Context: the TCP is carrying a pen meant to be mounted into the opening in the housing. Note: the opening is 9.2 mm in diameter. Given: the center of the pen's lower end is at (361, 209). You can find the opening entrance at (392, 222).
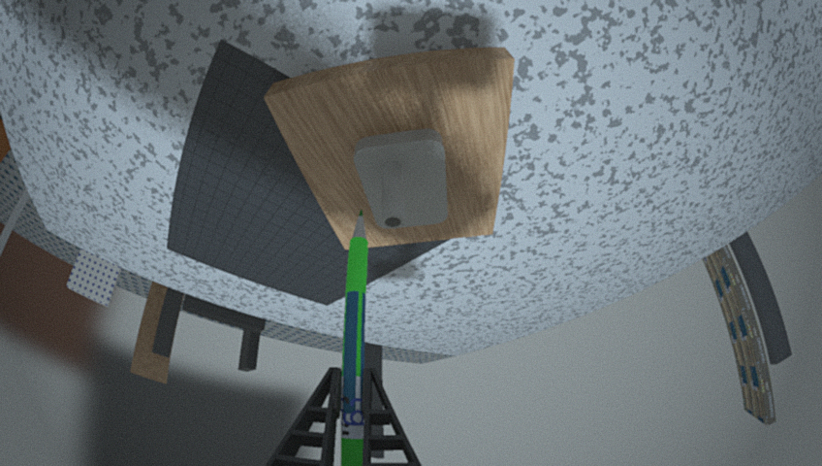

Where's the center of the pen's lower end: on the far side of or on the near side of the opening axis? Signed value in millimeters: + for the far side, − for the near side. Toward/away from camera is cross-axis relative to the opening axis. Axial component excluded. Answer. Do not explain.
-23
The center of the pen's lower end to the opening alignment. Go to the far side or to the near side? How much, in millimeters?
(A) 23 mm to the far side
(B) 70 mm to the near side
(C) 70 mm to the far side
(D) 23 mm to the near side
A
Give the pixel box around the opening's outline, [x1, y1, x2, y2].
[384, 217, 401, 227]
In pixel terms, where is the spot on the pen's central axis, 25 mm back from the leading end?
(357, 256)
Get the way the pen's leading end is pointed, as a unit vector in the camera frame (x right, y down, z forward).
[-0.03, -0.83, 0.56]
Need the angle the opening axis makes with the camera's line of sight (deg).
53
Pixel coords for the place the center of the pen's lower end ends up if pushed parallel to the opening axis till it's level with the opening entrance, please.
(362, 193)
